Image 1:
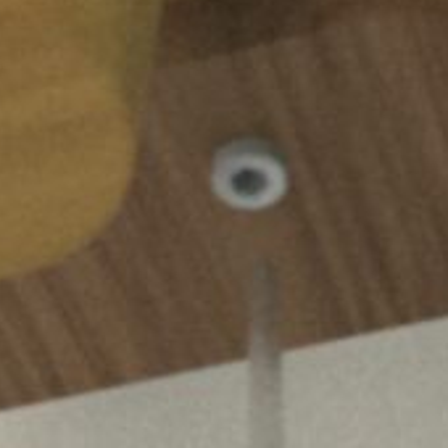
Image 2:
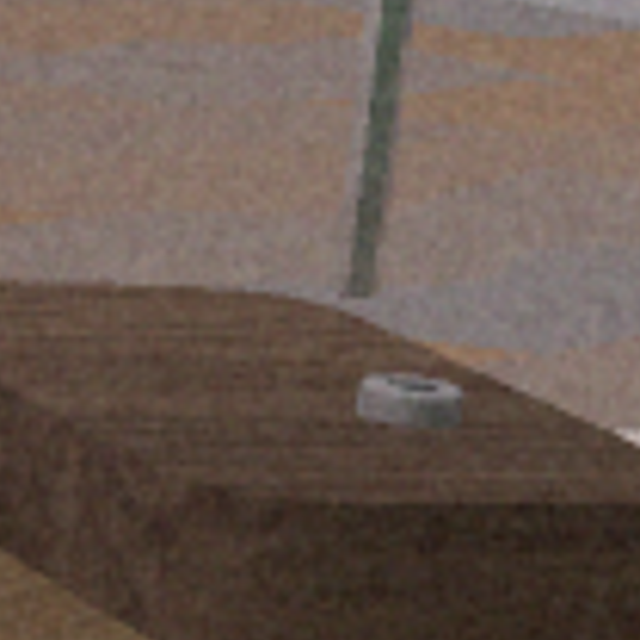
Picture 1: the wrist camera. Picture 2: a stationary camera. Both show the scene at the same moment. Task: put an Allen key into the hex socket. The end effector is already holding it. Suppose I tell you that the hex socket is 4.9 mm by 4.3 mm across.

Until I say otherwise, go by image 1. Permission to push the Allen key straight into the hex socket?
No. Turn the Allen key 17 degrees counterclockwise, as seen from its tail end. Move the Allen key 2 mm left and 6 mm towards the camera. Then guide it straight in.

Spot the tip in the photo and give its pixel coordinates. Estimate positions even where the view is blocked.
(264,270)

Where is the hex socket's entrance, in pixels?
(249,183)

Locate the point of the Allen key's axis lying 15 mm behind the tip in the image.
(265,380)

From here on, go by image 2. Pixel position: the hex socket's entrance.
(412,384)

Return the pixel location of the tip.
(355,294)

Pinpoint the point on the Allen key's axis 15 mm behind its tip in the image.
(375,124)

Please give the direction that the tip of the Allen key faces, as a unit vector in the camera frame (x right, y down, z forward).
[-0.15, 0.97, 0.18]

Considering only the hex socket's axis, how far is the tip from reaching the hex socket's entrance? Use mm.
8 mm

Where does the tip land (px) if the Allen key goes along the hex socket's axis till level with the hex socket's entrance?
(345,382)

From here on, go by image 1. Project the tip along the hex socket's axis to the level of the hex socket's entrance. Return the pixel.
(263,220)
